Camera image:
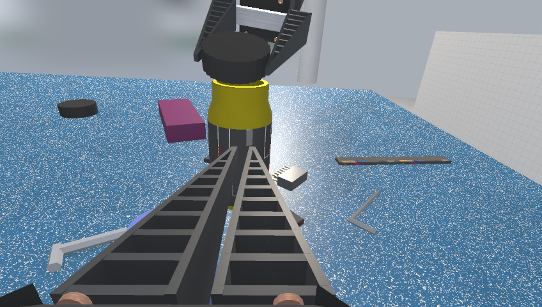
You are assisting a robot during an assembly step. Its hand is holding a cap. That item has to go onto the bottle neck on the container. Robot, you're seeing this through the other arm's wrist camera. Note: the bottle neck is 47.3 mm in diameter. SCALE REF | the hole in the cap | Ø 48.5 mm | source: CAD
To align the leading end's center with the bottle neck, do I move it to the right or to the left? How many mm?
3.8 mm right

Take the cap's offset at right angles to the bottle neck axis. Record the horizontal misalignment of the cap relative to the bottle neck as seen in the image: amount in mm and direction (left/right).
3.8 mm left

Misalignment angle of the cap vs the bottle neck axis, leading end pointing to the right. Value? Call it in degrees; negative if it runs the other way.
0

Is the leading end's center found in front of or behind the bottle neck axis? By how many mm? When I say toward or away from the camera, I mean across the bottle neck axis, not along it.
Can't tell exactly from this view: somewhere between 1.0 mm in front and 17.0 mm behind. A closer look or another angle would help.

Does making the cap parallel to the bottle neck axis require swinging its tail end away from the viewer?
yes

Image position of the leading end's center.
(236, 66)

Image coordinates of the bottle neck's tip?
(240, 81)

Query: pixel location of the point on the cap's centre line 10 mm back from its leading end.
(236, 55)

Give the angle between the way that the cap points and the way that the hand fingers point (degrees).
90

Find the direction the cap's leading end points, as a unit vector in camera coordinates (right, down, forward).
[-0.10, 0.70, 0.71]

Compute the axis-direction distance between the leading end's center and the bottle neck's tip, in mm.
11.2

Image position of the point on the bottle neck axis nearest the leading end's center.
(240, 67)

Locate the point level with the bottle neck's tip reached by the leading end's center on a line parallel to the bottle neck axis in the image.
(236, 80)

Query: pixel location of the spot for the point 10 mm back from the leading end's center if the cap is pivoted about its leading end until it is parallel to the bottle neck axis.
(236, 53)
